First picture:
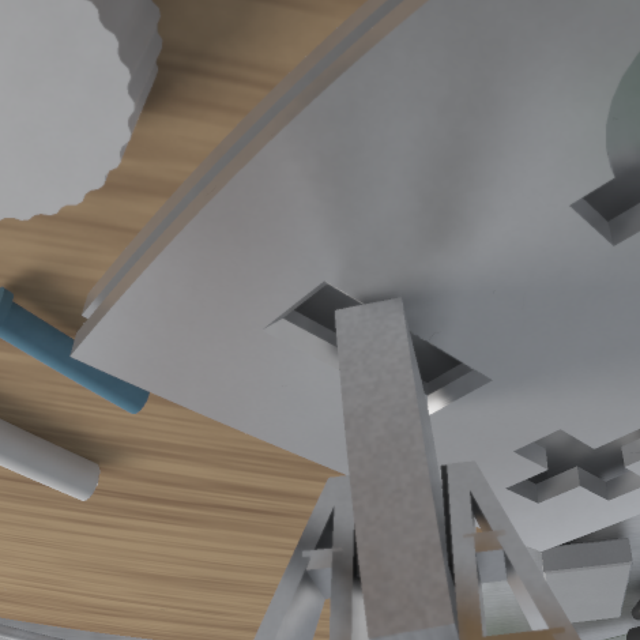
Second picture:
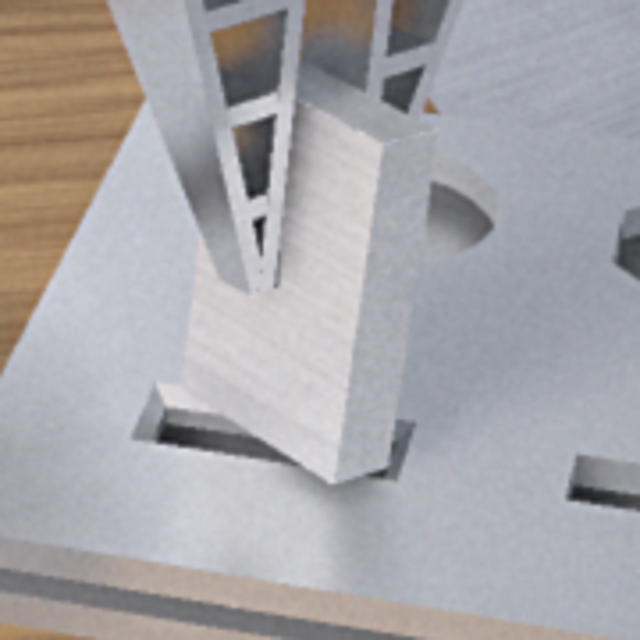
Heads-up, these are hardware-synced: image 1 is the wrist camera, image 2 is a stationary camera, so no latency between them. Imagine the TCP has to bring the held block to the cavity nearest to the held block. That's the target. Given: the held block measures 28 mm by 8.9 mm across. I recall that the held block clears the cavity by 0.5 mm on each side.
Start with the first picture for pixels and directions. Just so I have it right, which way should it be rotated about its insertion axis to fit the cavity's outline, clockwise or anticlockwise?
Anticlockwise
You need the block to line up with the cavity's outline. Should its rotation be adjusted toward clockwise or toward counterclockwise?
It should be adjusted toward counterclockwise.
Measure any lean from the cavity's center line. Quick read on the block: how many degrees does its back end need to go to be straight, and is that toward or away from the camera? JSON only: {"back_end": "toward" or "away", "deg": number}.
{"back_end": "away", "deg": 2}
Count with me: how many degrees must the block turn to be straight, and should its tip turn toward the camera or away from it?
2 degrees, toward the camera.
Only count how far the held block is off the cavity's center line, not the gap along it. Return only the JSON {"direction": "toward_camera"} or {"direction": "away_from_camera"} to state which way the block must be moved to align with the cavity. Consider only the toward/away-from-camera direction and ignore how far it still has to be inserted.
{"direction": "toward_camera"}
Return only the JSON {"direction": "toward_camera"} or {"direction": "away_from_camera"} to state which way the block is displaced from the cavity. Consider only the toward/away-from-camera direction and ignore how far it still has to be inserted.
{"direction": "away_from_camera"}
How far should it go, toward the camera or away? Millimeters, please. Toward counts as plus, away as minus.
+1.1 mm
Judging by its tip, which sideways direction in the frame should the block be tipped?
Right
